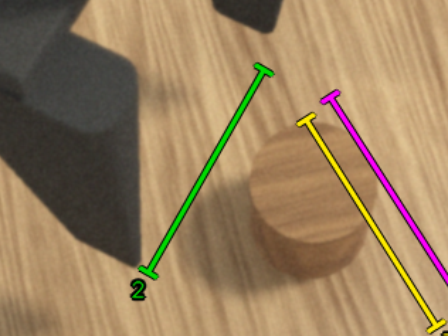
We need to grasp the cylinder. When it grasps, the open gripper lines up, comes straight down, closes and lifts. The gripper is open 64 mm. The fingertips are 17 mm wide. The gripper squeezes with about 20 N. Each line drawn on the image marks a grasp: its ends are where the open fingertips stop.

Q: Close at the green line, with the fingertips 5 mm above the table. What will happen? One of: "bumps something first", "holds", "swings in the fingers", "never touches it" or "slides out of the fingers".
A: never touches it
